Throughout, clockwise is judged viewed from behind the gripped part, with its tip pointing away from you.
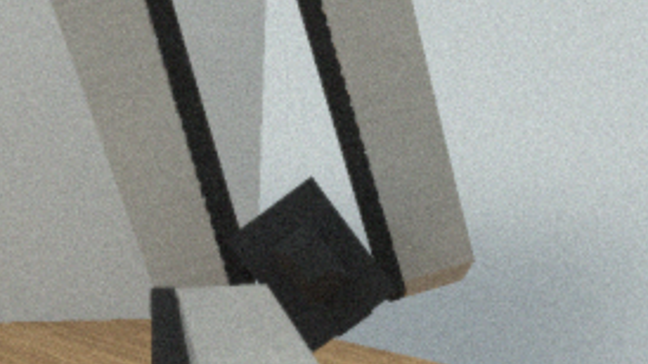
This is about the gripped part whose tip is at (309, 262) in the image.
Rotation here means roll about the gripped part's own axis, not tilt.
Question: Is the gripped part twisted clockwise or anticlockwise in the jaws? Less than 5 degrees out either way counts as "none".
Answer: clockwise
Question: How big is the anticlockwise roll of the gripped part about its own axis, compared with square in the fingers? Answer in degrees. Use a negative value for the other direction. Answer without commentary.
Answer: -20
